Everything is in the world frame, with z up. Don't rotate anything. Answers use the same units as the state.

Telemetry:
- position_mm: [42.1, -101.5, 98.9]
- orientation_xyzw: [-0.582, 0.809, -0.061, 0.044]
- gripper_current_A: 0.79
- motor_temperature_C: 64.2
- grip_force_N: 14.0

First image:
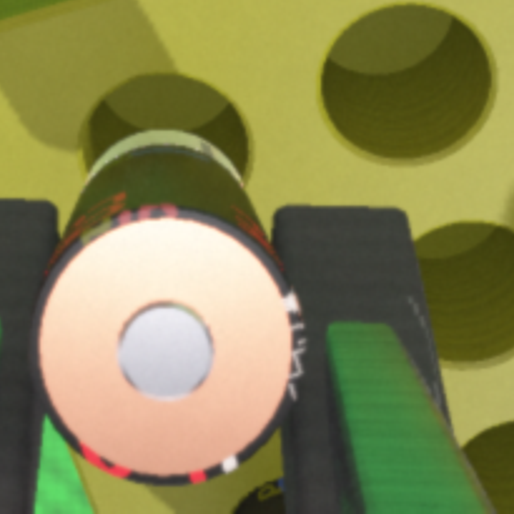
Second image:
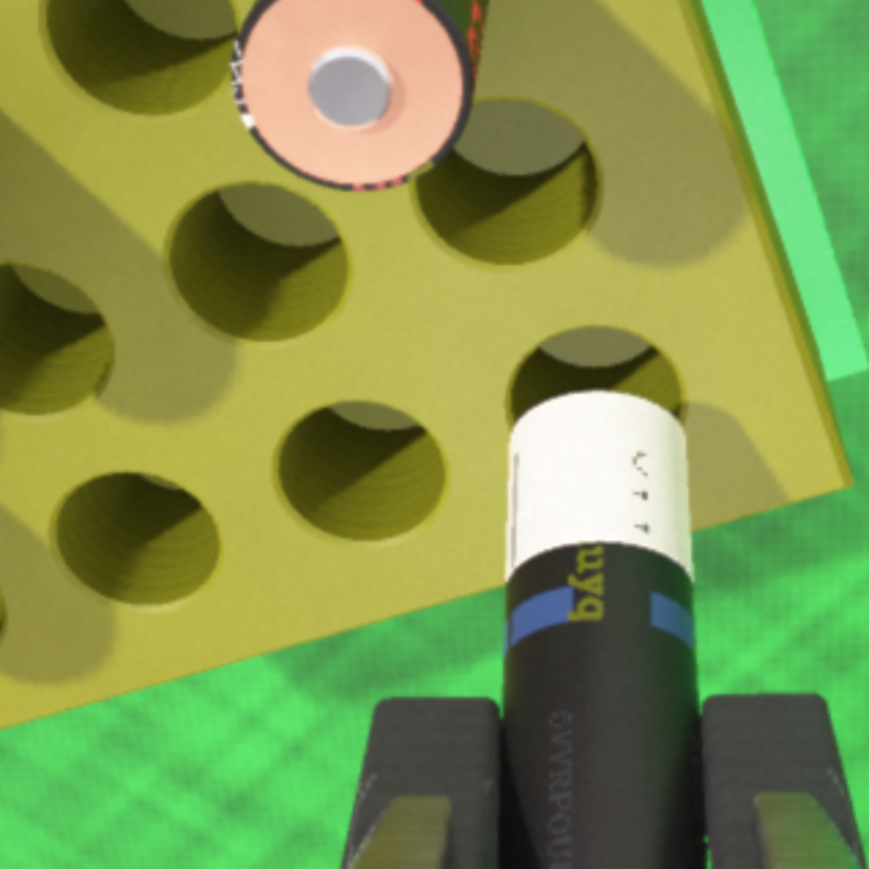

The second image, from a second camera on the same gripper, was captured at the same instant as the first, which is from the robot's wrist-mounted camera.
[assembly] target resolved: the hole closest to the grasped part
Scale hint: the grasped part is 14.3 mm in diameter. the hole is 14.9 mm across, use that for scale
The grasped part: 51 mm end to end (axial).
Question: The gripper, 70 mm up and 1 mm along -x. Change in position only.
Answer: [-1.0, 0.0, 70.0]

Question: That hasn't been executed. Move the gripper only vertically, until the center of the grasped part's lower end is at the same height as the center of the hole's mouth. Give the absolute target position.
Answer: [42.1, -101.5, 90.8]
